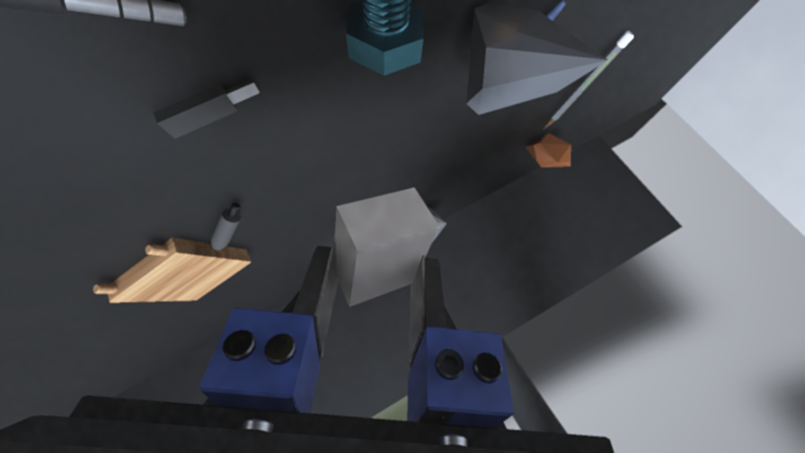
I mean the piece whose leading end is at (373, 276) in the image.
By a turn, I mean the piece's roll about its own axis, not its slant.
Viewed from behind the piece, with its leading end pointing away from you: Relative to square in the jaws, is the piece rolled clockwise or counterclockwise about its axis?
Counterclockwise
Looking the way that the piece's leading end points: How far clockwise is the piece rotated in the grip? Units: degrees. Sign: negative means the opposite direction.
-29.6
